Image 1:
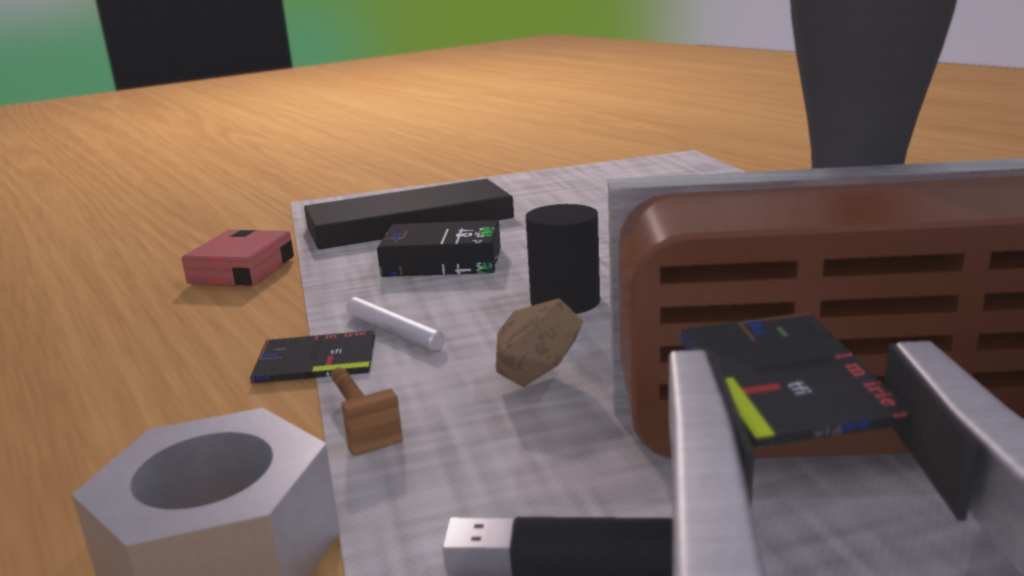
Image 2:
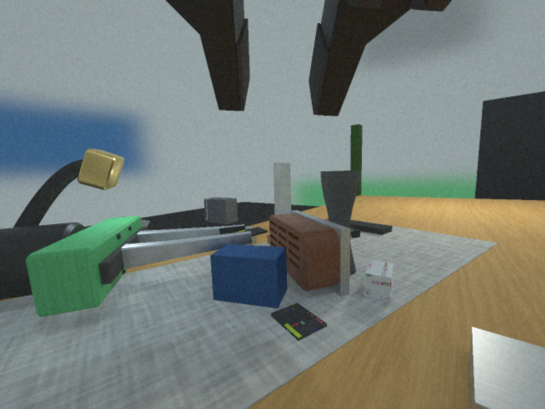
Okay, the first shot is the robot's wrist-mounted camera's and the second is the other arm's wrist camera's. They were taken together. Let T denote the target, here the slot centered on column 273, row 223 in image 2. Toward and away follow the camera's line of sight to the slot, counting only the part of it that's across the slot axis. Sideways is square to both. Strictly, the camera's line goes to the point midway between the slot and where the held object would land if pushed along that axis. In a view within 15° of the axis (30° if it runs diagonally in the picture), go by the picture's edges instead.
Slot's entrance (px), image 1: (728, 272)
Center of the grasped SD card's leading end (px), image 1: (744, 325)
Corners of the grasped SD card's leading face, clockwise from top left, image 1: (679, 328), (809, 311), (807, 321), (678, 339)
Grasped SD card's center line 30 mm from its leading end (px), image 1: (827, 423)
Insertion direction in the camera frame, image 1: [0.03, -0.37, 0.93]
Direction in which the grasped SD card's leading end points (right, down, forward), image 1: [-0.17, -0.44, 0.88]
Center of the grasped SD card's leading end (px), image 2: (263, 229)
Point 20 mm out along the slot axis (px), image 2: (255, 225)
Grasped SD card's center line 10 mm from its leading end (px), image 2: (254, 231)
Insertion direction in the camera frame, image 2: [0.95, -0.07, 0.29]
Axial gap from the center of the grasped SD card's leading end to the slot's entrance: 12.0 mm
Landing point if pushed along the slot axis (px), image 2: (273, 228)
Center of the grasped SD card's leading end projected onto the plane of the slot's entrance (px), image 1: (730, 299)
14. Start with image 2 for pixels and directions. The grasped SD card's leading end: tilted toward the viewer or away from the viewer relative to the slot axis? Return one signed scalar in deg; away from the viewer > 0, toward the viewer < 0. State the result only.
10
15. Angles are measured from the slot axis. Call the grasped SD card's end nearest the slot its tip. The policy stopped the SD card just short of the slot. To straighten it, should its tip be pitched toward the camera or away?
Its tip should be pitched toward the camera.
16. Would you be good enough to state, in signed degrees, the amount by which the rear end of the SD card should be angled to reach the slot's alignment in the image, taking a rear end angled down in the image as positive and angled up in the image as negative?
-8°
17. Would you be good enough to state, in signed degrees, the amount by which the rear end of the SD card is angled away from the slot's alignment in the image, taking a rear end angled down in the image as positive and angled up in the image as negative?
+8°
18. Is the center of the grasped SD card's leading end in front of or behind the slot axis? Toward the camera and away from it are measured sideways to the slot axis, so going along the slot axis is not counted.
Behind
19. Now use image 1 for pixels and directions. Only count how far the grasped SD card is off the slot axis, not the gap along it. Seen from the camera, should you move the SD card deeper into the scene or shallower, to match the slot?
Shallower
